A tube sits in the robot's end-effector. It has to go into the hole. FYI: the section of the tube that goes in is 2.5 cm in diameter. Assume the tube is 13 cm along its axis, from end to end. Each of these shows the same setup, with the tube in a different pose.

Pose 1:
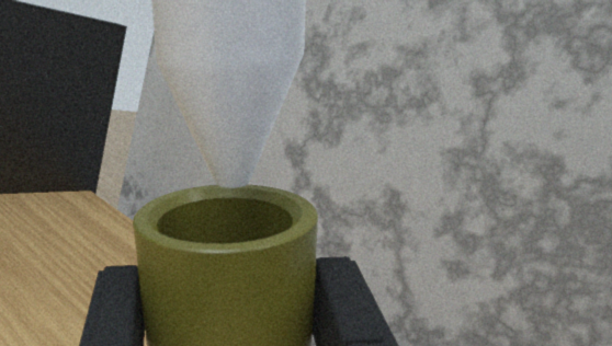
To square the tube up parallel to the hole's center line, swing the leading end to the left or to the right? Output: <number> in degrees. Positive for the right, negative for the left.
0

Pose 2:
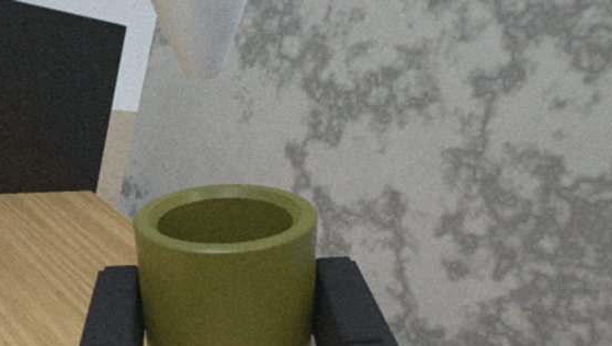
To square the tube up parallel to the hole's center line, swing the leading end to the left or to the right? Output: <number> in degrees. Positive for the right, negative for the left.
0

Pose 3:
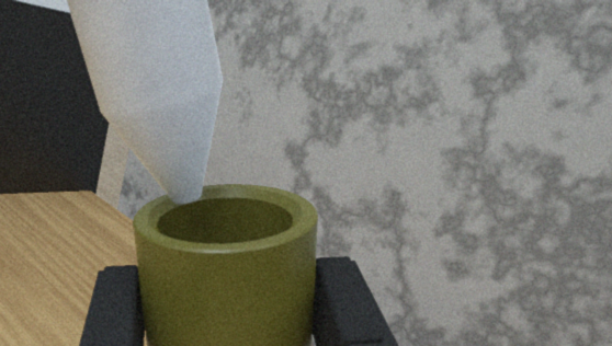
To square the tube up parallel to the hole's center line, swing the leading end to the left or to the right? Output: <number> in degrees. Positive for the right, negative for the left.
-10

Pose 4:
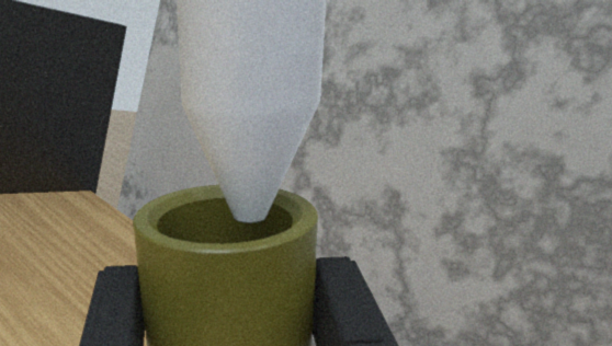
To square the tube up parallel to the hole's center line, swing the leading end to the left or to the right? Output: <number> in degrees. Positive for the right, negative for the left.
+1

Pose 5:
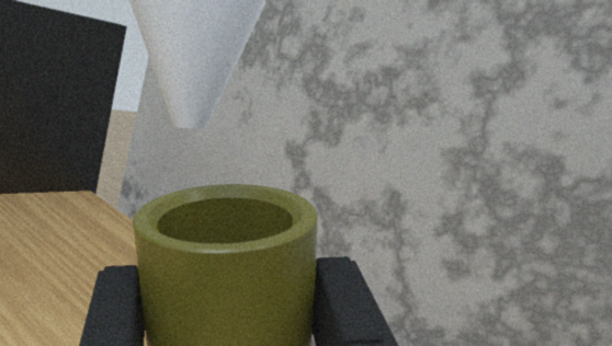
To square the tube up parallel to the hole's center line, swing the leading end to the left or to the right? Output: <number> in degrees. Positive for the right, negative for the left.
+6

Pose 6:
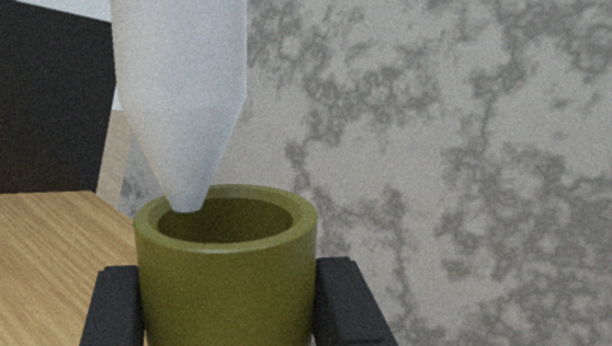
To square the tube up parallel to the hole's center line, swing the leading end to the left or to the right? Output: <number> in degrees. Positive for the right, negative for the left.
+1
